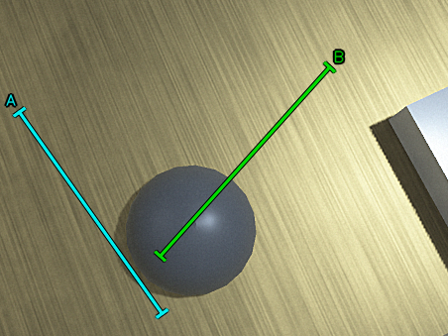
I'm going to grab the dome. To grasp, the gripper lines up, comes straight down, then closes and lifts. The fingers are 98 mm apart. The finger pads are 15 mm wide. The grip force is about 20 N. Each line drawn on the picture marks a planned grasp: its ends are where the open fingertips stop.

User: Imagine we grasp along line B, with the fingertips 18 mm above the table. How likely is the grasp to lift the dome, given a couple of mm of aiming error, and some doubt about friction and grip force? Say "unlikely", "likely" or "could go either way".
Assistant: unlikely
